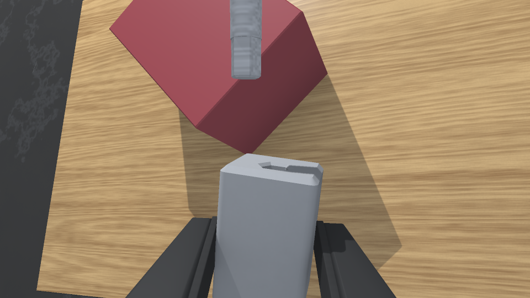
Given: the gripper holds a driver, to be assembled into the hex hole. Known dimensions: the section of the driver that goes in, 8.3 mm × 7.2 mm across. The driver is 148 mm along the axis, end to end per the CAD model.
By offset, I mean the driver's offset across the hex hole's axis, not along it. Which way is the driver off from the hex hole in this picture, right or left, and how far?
Left, 10.2 mm
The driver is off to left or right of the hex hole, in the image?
Left
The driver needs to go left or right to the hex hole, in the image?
Right
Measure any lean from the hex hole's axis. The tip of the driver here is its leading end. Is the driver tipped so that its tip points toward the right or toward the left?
Its tip points toward the right.
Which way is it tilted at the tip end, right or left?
right
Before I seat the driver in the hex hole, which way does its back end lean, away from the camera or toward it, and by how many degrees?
Away from the camera, by 4 degrees.
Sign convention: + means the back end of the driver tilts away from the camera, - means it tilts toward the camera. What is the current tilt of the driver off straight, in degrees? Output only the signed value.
+4
